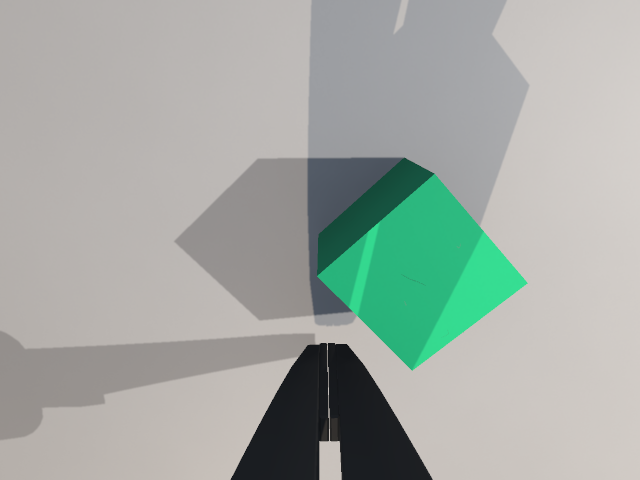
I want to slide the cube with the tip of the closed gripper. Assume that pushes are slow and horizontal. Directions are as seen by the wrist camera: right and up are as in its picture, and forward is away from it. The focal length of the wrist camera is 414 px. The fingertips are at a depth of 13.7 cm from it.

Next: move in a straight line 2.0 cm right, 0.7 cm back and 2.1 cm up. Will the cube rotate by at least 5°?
Yes
